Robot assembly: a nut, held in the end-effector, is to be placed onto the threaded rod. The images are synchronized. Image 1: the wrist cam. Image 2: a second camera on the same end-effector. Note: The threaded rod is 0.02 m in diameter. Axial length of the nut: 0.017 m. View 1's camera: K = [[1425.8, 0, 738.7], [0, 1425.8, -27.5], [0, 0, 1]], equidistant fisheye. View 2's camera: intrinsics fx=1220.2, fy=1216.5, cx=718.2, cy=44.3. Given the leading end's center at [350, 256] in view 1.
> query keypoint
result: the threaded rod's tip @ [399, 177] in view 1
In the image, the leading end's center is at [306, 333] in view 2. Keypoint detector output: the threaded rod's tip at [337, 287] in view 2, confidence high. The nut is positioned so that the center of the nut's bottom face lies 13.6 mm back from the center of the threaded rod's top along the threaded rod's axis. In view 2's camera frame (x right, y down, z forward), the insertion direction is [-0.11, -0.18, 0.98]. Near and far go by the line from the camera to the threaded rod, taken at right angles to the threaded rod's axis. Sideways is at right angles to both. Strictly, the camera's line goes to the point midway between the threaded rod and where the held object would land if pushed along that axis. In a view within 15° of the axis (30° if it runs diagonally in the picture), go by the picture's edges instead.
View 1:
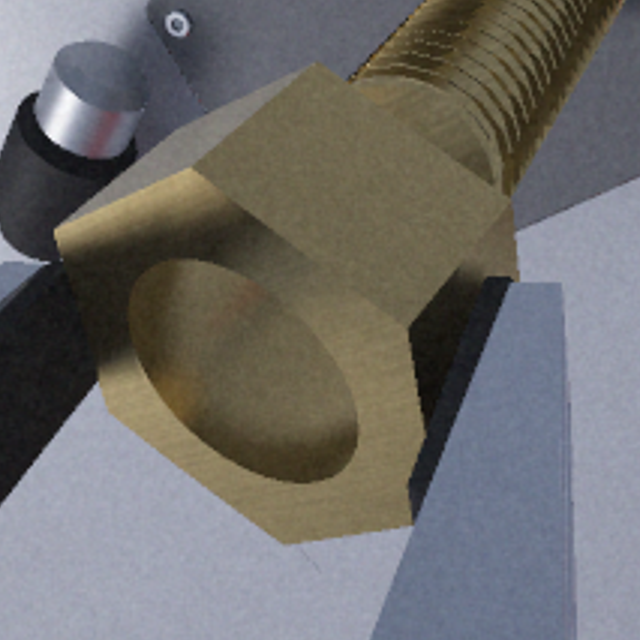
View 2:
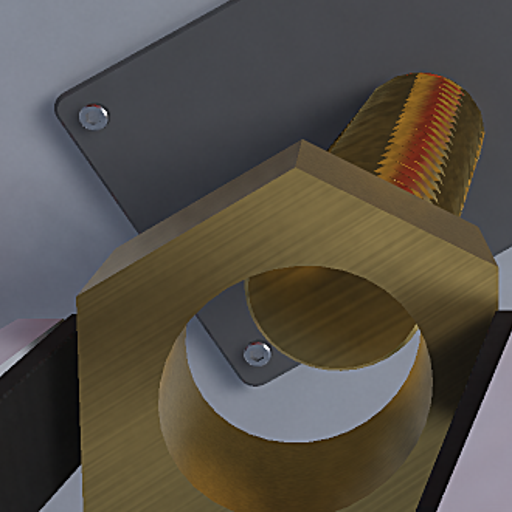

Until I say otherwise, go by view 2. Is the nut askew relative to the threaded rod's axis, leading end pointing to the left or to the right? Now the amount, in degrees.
6° left
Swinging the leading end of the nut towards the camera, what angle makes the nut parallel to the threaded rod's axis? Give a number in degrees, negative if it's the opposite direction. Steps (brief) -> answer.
Leading end at [306, 333]
10 mm back along its center line: [302, 366]
If it were straight, that would be at [280, 380]
The difference has a component of 20.9 px nearer to the camera
At about 11.03 px/mm, that's 20.9 / 11.03 = 1.9 mm
Its rear end leans asin(1.9 / 10) = 11° that way, so its leading end points further from the camera
Final answer: 11
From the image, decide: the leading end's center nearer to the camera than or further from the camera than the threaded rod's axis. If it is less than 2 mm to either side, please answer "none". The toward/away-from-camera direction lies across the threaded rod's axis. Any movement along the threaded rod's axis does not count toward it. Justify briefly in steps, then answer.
View 2: leading end at [306, 333], threaded rod at [337, 287]
View 1: leading end at [350, 256], threaded rod at [399, 177]
Let g be the gap along the axis, d the offset away from view 2's camera, and s the offset to the right in view 2
s ≈ -0.5 mm
In view 2 it looks 4.9 mm out along the axis: 0.4 g + 0.92 d = 4.9
In view 1 it looks 7.8 mm out along the axis: 0.54 g - 0.83 d + 0.12 s = 7.8
Solving: g = 13.6 mm, d = -0.6 mm
Final answer: none
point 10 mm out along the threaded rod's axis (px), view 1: [362, 227]
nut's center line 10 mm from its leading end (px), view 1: [287, 324]
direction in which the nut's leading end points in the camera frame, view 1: [0.30, -0.39, 0.87]
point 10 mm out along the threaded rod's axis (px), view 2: [316, 326]
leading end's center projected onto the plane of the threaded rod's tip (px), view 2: [335, 280]
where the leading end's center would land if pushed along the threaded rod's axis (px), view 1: [402, 186]
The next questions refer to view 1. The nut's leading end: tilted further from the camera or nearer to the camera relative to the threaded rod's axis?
nearer
